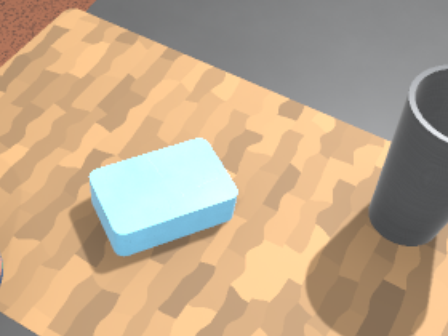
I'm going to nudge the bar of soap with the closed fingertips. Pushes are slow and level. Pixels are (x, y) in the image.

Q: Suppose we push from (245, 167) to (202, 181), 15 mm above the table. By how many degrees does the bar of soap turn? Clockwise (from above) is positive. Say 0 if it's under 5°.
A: 0
